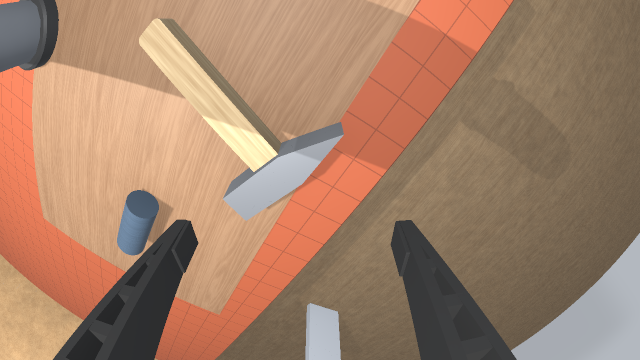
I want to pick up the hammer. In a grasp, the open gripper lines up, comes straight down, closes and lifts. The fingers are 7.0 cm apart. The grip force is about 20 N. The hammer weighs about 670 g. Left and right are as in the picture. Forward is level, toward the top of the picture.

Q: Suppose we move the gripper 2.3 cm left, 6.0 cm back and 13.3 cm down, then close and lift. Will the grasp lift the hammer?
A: No

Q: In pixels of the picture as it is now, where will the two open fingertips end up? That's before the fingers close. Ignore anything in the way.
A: (242, 182) and (321, 182)

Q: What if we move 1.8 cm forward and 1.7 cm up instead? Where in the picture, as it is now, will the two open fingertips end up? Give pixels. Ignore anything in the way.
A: (158, 221) and (418, 223)

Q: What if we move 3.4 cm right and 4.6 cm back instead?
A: (295, 308) and (442, 299)
